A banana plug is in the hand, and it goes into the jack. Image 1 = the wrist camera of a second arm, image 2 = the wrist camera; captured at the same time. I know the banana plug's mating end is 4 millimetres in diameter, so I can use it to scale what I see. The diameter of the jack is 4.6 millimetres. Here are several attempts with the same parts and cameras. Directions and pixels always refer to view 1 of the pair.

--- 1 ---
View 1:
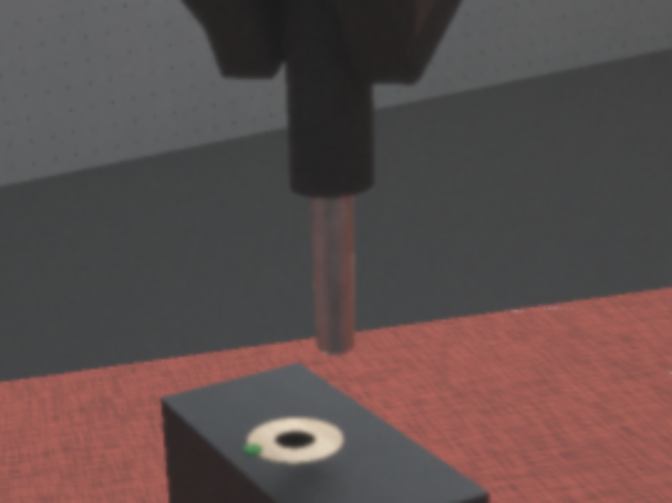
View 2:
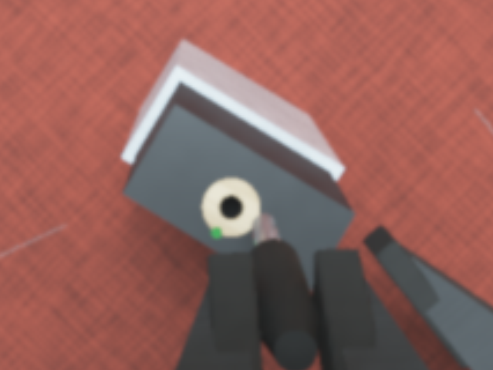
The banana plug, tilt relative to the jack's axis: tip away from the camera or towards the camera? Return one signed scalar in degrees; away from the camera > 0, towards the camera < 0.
3
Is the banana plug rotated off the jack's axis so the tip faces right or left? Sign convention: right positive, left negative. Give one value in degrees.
0
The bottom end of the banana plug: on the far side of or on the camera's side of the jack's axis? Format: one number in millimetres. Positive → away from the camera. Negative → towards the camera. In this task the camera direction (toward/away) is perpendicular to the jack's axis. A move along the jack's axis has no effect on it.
-2.2
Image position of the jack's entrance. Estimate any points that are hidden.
(295, 439)
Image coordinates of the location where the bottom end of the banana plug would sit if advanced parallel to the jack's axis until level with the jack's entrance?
(337, 448)
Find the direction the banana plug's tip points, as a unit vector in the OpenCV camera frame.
[0.11, 0.88, 0.47]

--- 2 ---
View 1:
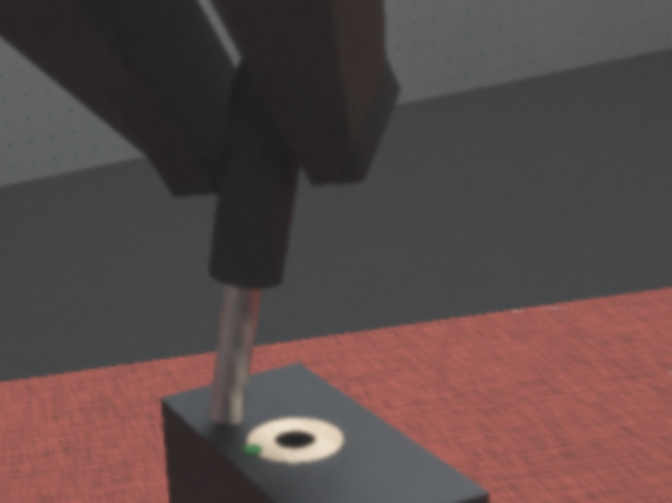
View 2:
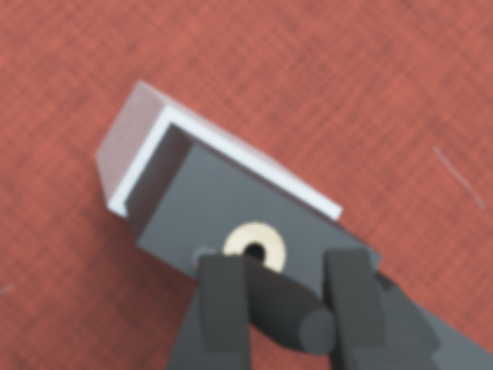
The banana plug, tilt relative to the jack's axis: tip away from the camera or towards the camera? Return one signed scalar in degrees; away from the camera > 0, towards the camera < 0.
2
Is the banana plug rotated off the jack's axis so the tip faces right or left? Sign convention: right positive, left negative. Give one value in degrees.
-10
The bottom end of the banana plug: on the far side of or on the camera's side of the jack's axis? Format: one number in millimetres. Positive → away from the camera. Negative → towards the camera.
4.8
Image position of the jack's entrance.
(295, 439)
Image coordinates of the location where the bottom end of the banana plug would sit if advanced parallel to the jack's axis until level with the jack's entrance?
(225, 423)
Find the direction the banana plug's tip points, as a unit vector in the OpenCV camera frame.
[-0.07, 0.88, 0.48]

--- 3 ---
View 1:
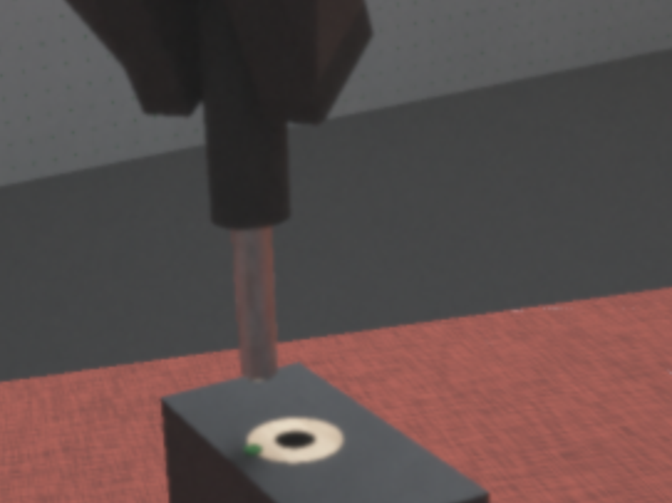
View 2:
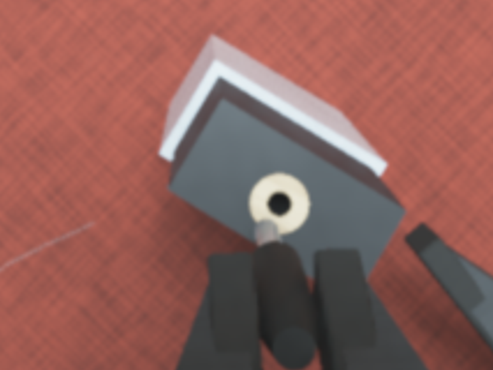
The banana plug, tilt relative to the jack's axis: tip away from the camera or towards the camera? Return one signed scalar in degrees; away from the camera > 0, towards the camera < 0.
1
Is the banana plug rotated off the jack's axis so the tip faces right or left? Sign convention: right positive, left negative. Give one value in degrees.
1
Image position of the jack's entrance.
(295, 439)
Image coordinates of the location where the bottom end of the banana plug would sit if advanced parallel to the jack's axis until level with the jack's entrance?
(262, 442)
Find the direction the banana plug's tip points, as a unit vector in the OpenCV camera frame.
[0.11, 0.89, 0.44]

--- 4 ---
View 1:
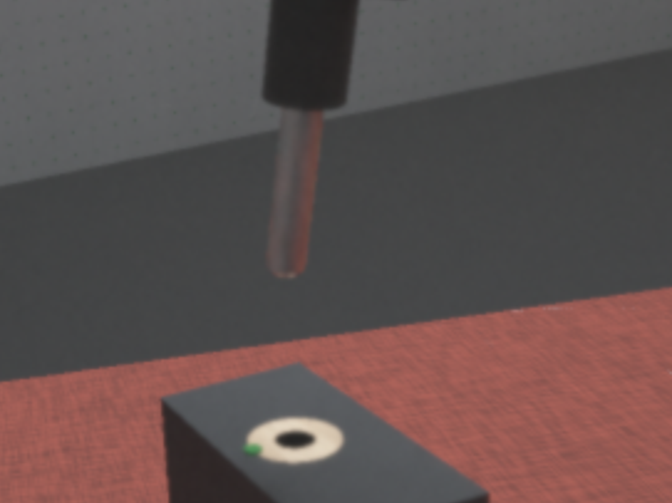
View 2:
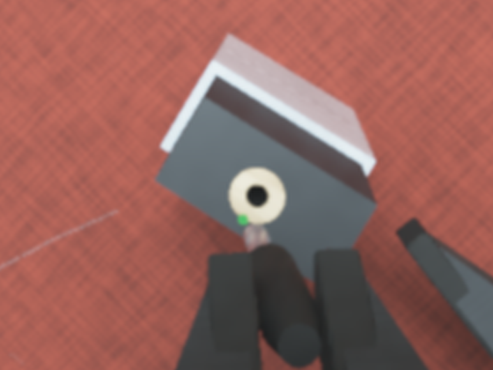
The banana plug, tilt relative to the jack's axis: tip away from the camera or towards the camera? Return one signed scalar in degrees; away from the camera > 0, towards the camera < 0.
4
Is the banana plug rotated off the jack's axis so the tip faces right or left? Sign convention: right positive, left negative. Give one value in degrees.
-8
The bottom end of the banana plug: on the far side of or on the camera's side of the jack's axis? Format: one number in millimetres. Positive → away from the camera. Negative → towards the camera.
-1.1
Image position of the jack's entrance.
(295, 439)
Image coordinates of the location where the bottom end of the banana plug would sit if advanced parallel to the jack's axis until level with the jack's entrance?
(290, 444)
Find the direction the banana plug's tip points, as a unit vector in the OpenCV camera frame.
[-0.02, 0.87, 0.50]

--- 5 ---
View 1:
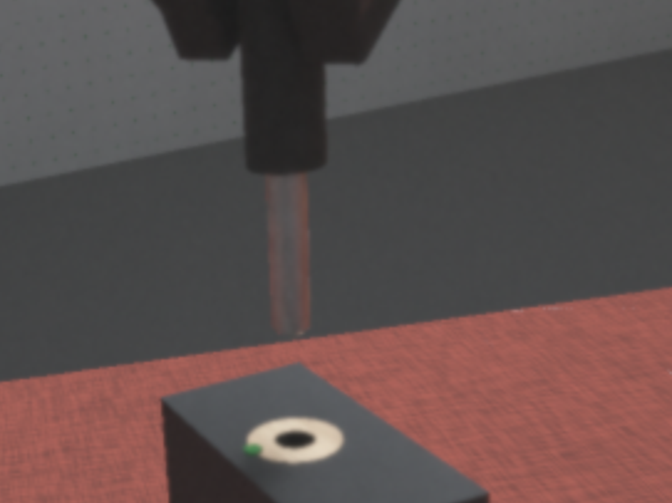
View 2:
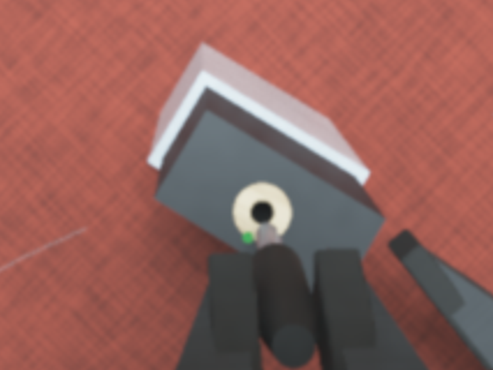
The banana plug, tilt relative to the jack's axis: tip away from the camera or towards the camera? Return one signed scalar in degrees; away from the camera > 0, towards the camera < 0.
0
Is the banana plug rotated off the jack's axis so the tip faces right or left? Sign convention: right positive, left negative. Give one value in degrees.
0
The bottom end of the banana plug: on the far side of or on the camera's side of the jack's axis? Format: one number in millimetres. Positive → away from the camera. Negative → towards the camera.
0.0
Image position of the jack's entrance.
(295, 439)
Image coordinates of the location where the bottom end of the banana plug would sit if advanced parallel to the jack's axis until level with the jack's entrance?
(295, 439)
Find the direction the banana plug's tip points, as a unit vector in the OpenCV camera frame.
[0.10, 0.90, 0.42]

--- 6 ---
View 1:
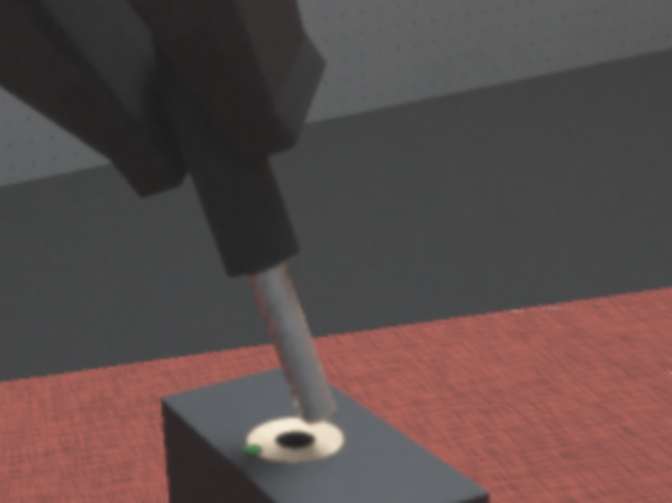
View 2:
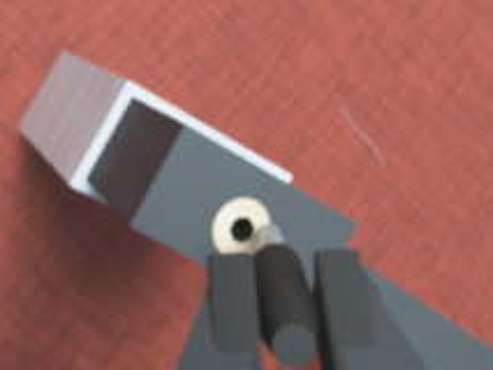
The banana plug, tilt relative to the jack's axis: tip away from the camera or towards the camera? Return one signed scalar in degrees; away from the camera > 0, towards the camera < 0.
-10
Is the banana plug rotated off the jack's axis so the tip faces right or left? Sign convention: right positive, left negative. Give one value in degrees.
17
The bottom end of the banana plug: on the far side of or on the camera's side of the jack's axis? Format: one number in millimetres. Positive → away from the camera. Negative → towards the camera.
-1.8
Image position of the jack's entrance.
(295, 439)
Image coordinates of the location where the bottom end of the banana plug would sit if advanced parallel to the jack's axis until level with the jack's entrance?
(321, 446)
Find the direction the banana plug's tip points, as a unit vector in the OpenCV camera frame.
[0.36, 0.91, 0.19]
